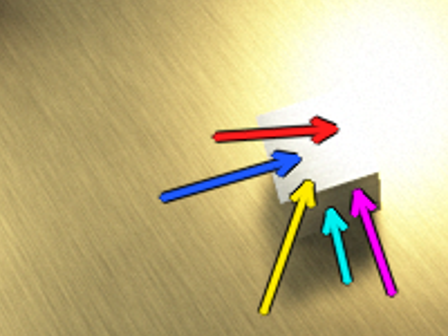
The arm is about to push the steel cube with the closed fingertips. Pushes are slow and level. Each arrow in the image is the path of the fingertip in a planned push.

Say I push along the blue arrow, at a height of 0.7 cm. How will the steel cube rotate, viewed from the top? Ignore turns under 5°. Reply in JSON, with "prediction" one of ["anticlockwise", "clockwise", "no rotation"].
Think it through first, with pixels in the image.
The push goes from [163, 197] to [295, 158].
In the image, it goes mostly right.
The center of mass is at [320, 164]. Projected to the push's height, it's at [322, 174].
The push's line passes above the center of mass.
Pushing right, above the center of mass, turns it clockwise.
Answer: {"prediction": "clockwise"}
